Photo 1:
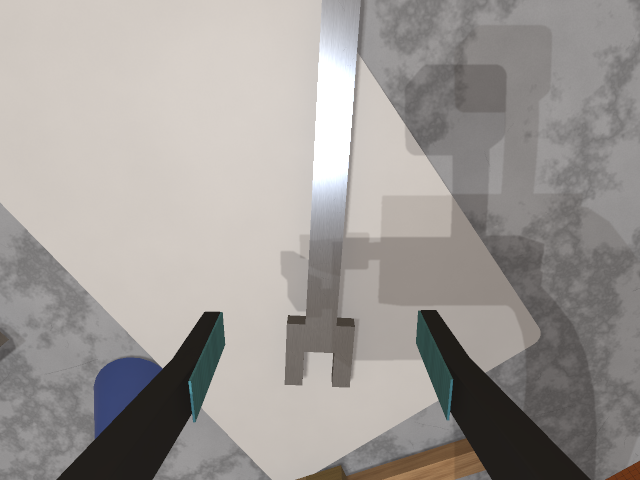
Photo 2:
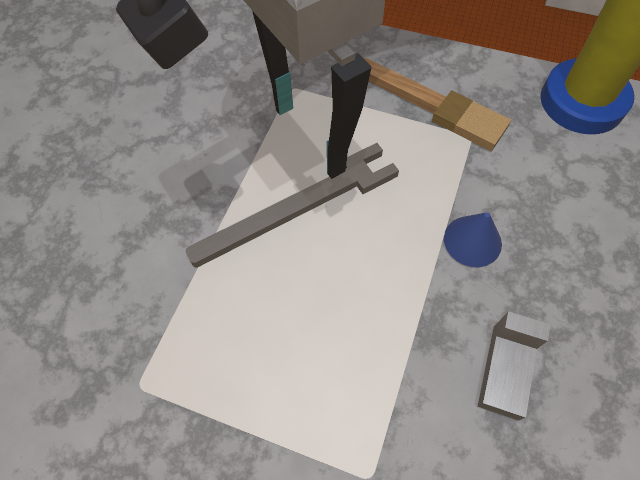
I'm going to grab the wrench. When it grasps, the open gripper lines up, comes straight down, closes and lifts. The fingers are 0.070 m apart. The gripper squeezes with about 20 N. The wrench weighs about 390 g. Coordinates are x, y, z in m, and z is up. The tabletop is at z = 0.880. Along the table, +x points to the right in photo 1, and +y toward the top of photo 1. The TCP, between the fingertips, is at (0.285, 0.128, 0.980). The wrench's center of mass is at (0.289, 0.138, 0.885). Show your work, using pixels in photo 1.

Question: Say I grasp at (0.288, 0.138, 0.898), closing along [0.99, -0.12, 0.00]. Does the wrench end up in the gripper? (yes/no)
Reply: Open fingertips: (260, 228) and (390, 243)
Their height above the table: 0.018 m
Way in: clear.
Between the pads: nothing. They close 0.007 m short of it.
Answer: no
